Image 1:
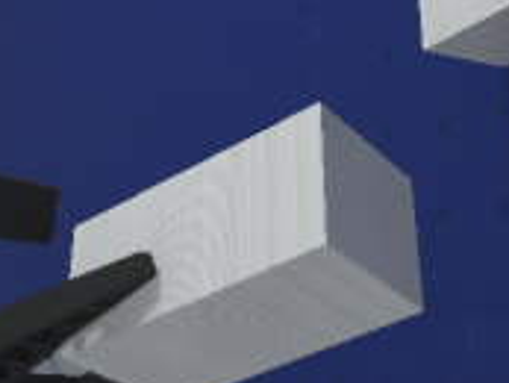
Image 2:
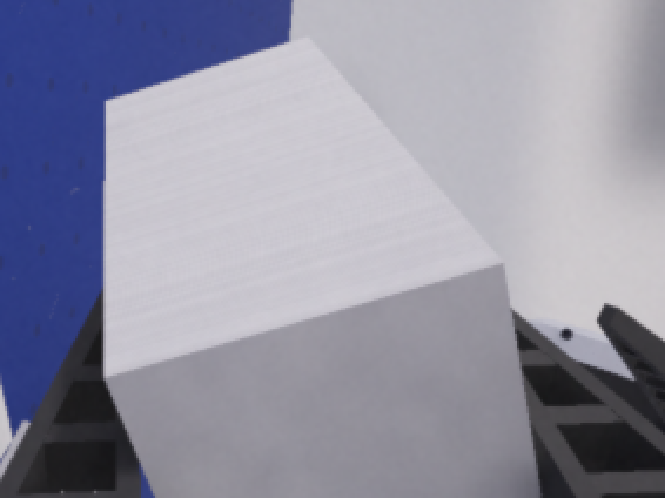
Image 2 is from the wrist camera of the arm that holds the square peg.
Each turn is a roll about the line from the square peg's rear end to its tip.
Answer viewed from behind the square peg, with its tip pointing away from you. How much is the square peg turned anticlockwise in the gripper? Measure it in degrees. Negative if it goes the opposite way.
17
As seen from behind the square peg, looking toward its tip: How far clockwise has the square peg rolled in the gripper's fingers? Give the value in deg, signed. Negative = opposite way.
-17
